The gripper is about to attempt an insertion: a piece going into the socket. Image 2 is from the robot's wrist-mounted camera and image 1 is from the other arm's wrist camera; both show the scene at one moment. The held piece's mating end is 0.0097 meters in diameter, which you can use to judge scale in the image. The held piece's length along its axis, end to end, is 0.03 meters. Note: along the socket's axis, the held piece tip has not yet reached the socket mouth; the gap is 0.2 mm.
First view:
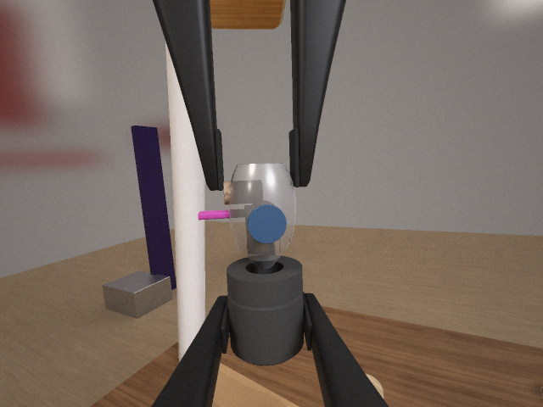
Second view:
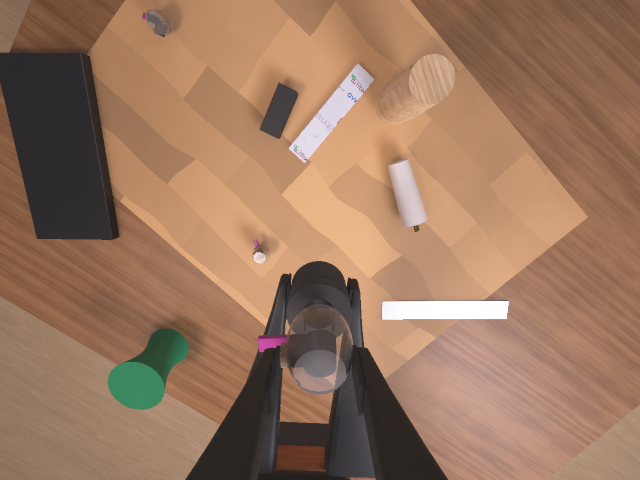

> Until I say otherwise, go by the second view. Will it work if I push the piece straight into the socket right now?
Yes. It's lined up and straight, so guide it straight in.
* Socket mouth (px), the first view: x=264, y=266
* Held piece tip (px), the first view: x=264, y=266
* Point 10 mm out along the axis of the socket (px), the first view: x=263, y=233
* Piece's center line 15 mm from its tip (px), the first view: x=262, y=215
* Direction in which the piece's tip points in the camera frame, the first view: [0.03, 0.99, 0.13]
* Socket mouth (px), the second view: x=318, y=314
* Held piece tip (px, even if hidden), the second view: x=318, y=314
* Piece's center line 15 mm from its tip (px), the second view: x=319, y=339
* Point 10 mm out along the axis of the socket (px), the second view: x=319, y=330
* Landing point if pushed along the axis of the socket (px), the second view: x=318, y=314
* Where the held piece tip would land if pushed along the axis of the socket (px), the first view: x=264, y=266
